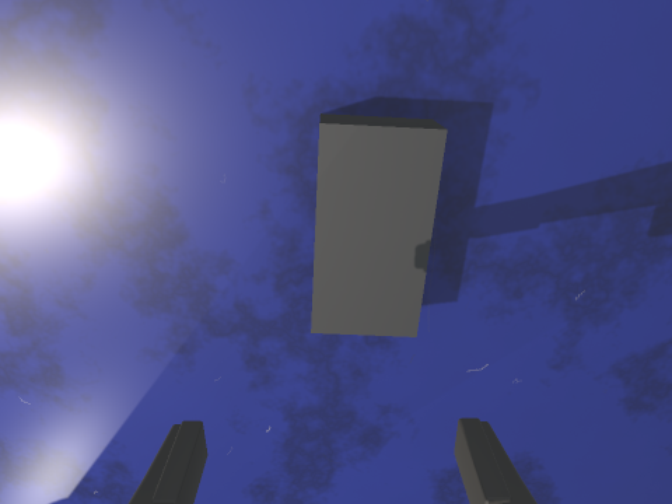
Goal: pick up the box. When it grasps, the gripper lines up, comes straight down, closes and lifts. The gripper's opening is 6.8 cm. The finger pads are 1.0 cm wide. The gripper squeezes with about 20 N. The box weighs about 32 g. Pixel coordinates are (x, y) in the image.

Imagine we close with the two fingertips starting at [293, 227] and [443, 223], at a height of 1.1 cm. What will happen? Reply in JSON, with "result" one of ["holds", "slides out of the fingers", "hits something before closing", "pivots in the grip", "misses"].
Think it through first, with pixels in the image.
Way in: clear.
The fingers overlap it by 1.7 cm from their tips.
Width at the pads: 4.9 cm
Once gripped, the pads press on it about 5° from head-on.
Weight: about 32 g
Center of mass: [370, 229], 0.1 cm horizontally from the middle of where it's gripped
The pads can hold that.
Answer: {"result": "holds"}
